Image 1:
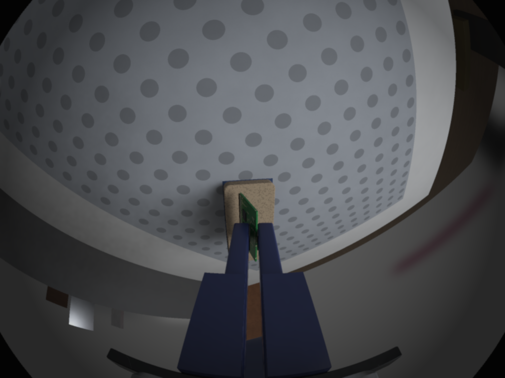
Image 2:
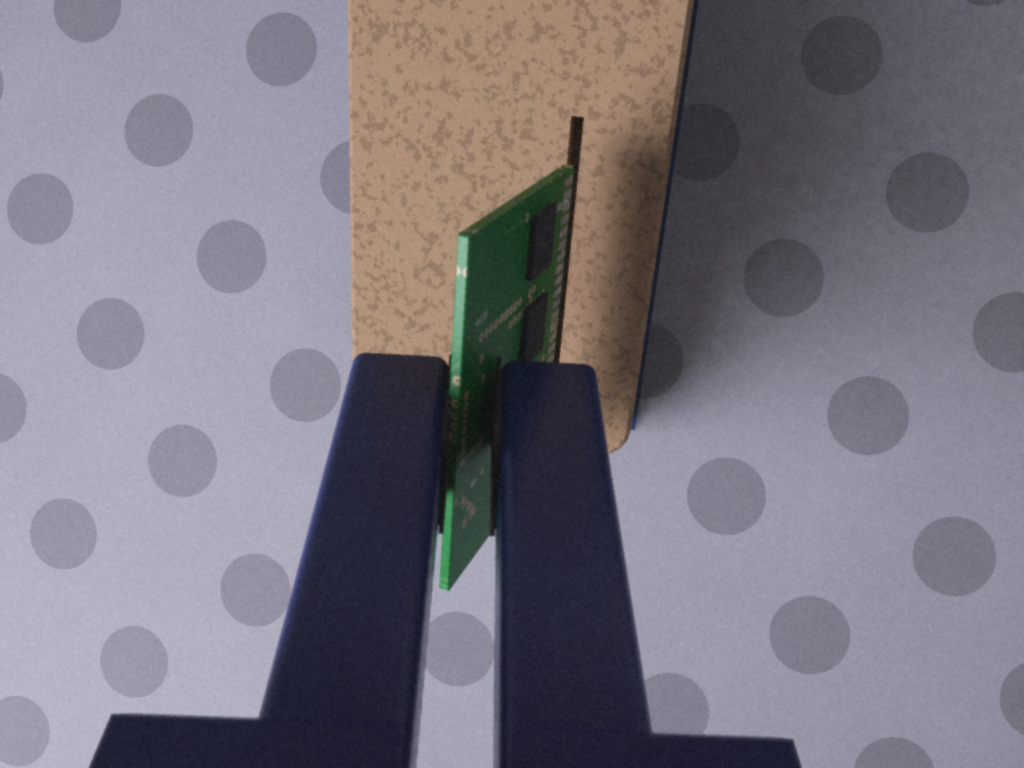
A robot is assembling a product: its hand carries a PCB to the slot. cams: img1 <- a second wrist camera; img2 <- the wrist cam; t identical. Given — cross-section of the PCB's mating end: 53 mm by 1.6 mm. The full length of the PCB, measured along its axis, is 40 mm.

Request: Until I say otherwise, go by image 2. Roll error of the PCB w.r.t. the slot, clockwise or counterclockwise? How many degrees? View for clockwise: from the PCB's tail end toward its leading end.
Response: 0°
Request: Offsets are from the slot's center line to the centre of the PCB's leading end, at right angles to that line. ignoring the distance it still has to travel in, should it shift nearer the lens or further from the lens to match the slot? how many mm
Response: nearer the lens, 5.0 mm
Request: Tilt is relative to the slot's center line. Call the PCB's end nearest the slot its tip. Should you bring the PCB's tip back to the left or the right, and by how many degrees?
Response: The left, 12°
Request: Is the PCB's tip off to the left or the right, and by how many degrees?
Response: The right, 12°
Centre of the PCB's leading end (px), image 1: (240, 216)
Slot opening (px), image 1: (240, 216)
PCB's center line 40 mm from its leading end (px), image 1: (256, 239)
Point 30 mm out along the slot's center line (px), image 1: (244, 231)
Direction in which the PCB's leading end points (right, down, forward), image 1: [-0.37, -0.34, 0.86]
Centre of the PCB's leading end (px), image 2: (553, 323)
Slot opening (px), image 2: (562, 273)
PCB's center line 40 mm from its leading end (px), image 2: (453, 428)
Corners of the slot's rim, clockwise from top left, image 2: (571, 117), (583, 118), (554, 407), (543, 406)
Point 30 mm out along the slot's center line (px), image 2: (535, 350)
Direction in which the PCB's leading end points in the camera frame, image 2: [0.36, -0.40, 0.84]
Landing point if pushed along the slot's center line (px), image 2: (560, 301)
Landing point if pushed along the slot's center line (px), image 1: (239, 212)
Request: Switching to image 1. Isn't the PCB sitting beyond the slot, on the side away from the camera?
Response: No
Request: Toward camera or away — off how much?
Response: 5.1 mm toward the camera.
